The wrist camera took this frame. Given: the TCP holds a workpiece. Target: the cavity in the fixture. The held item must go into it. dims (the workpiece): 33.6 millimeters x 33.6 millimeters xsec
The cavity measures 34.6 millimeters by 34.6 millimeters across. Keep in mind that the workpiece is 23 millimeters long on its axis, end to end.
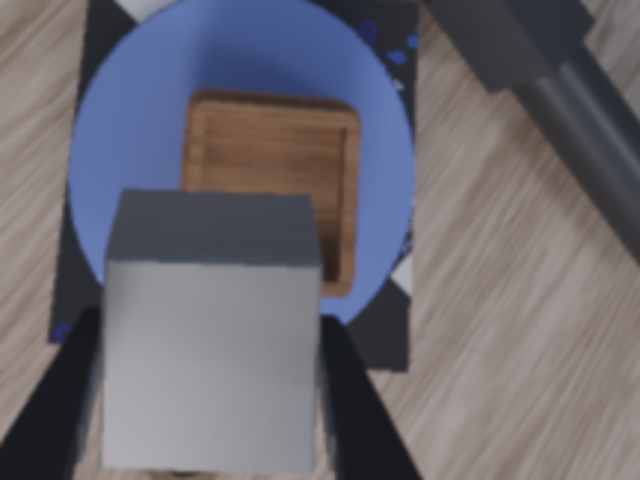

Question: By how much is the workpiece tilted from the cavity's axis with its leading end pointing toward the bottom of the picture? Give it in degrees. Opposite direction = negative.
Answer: -16.4
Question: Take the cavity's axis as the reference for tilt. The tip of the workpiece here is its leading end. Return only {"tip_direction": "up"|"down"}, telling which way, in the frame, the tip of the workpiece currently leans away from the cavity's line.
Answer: {"tip_direction": "up"}
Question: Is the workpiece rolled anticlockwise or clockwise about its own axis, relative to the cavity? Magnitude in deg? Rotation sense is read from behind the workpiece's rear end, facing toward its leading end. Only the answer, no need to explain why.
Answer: anticlockwise, 3.1 degrees
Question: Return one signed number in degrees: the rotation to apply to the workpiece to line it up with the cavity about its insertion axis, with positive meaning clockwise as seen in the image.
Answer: 3.1
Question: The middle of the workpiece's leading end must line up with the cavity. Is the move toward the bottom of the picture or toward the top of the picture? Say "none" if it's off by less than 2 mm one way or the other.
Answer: up
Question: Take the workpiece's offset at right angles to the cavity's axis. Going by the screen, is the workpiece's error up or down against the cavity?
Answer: The error is down on the screen.
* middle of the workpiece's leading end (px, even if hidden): (213, 282)
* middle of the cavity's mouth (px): (271, 197)
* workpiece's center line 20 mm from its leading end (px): (210, 356)
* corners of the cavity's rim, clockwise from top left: (206, 115), (346, 127), (339, 283), (193, 271)
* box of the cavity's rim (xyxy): [193, 115, 346, 283]
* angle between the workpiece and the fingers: 0.0 degrees
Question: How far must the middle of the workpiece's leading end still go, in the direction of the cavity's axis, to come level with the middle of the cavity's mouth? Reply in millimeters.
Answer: Hard to tell when looking along the axis: probably 49 to 74 mm. A side view would help.
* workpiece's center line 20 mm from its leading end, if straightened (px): (214, 317)
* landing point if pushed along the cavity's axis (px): (210, 218)
